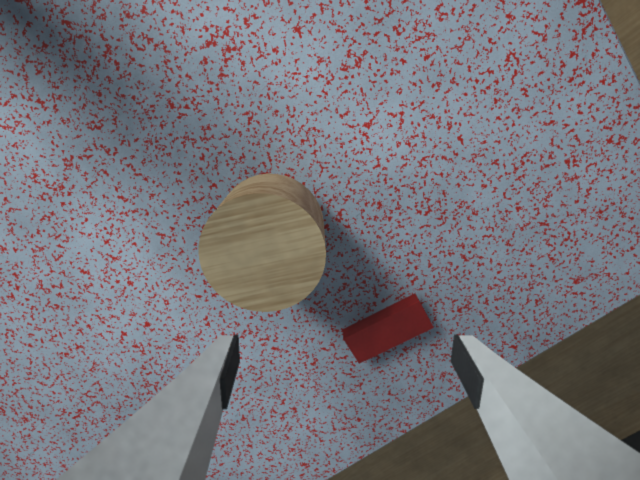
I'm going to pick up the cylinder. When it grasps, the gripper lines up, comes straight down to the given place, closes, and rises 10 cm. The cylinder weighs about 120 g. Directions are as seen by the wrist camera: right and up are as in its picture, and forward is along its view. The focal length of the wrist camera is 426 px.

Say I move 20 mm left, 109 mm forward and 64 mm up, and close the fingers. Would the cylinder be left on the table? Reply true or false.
true
